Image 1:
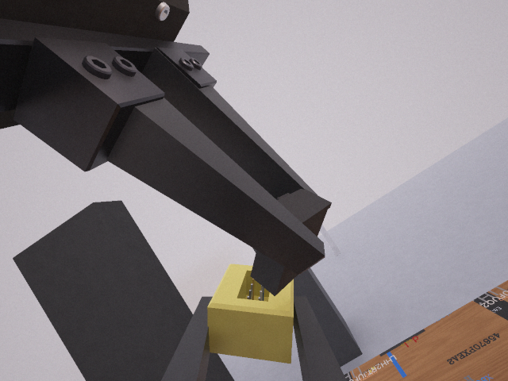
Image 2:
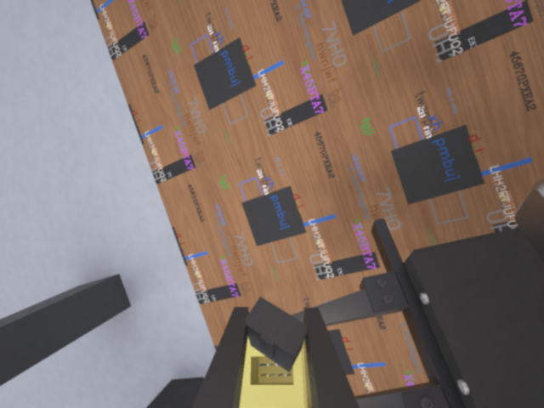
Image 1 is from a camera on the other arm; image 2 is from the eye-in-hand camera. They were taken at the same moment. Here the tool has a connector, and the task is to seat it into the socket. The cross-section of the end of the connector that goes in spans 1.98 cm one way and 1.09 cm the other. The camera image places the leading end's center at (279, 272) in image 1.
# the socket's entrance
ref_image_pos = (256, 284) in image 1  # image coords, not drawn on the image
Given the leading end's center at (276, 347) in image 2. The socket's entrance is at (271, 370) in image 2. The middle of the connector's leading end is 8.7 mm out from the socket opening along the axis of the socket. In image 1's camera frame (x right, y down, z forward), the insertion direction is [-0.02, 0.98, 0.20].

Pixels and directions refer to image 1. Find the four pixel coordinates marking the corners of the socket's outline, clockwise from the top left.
(246, 270), (272, 272), (268, 301), (236, 298)
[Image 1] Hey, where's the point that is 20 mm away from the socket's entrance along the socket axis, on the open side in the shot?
(257, 236)
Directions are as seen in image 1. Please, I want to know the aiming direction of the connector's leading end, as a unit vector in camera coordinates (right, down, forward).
[-0.18, 0.86, 0.48]
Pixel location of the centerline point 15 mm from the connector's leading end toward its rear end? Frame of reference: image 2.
(276, 336)
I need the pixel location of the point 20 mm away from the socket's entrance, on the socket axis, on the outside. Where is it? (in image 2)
(257, 371)
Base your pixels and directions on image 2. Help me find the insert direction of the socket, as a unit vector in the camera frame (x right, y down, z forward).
[0.28, 0.47, 0.84]
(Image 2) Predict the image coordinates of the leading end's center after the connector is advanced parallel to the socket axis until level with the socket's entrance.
(281, 347)
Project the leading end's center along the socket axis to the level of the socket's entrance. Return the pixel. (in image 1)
(278, 293)
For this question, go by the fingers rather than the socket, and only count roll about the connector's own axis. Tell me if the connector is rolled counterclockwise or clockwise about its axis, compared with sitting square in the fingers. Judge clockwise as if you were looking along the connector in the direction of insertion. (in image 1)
clockwise
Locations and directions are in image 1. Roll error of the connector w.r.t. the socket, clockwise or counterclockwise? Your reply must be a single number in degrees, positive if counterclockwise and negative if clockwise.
-31
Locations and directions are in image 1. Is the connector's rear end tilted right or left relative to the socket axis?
right
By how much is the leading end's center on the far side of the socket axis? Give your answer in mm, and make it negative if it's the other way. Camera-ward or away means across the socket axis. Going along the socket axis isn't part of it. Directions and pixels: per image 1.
-5.5
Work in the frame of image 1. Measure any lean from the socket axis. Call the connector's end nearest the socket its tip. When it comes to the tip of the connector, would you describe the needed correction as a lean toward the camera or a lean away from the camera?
Toward
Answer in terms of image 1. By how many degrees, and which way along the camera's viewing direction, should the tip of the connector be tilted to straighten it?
17° toward the camera
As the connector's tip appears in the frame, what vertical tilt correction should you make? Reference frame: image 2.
Tip tilted up
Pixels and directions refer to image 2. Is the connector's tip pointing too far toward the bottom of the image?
Yes
